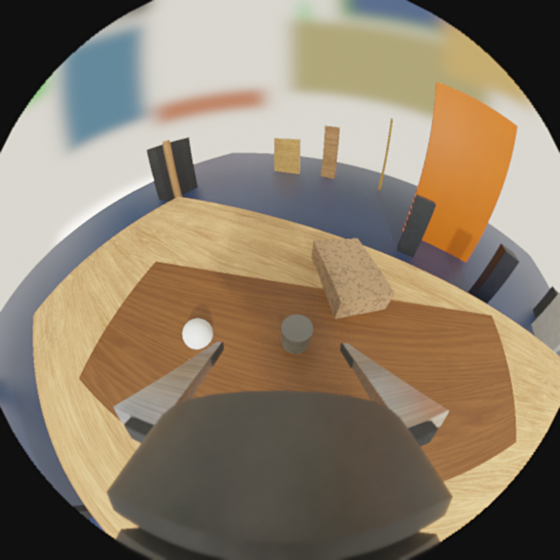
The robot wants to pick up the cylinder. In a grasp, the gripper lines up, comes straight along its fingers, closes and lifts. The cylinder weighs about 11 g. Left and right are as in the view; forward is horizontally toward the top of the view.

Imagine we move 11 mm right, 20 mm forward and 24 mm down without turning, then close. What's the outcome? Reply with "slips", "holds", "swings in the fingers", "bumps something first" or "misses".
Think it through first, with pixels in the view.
Open fingertips: (247, 336) and (341, 335)
Their height above the table: 15 mm
Way in: clear.
The fingers overlap it by 14 mm from their tips.
Width at the pads: 24 mm
Once gripped, the pads press on it about 5° from head-on.
Weight: about 11 g
Center of mass: (296, 334)
The pads can hold that.
Answer: holds

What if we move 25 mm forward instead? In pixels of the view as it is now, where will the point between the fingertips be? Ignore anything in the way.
(281, 317)

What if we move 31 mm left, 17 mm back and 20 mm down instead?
(238, 378)

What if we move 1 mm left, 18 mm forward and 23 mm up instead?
(280, 305)

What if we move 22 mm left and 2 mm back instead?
(249, 350)

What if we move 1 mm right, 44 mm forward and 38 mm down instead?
(282, 322)

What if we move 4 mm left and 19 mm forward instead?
(276, 324)
